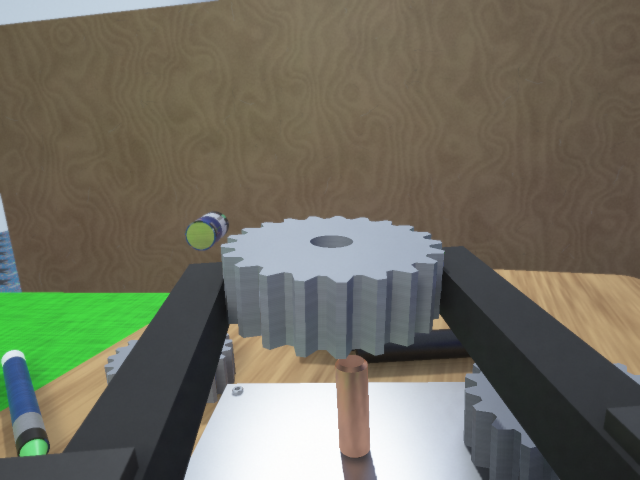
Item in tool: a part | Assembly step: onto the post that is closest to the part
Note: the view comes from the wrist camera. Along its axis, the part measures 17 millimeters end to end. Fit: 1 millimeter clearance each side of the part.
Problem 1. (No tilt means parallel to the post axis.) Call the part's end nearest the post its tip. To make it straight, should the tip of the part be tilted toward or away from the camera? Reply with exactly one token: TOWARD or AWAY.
TOWARD

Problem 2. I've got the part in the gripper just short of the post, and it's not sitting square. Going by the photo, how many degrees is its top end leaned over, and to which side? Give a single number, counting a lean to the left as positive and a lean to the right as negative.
-3°

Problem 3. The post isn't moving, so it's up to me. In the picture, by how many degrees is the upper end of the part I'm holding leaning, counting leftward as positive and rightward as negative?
-3°

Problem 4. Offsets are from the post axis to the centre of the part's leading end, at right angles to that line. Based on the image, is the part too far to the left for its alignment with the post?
Yes

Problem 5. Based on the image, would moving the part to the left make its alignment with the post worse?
Yes

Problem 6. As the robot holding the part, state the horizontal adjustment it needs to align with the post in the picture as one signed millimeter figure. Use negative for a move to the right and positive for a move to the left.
-4.8 mm
